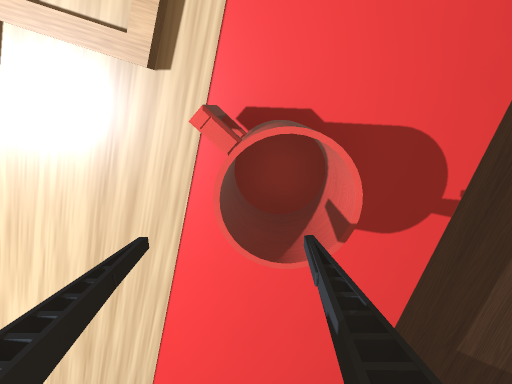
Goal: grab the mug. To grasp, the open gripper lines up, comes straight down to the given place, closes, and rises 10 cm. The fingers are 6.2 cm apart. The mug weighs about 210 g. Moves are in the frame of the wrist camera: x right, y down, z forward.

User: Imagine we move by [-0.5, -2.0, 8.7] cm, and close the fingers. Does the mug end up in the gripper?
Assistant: Yes.

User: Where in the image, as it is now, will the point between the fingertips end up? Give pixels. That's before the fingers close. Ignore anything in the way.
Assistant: [230, 191]

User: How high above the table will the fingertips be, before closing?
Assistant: 3.6 cm

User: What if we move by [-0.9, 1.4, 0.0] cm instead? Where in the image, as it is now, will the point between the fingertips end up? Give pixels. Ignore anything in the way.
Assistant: [203, 277]

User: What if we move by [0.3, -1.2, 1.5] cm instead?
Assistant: [236, 209]

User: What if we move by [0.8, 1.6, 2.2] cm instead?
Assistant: [246, 267]

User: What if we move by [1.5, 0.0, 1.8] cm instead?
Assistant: [262, 235]

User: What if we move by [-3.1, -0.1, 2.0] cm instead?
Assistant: [164, 232]

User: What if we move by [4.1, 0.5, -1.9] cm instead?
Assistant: [341, 265]

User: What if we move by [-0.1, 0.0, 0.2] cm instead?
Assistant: [223, 240]
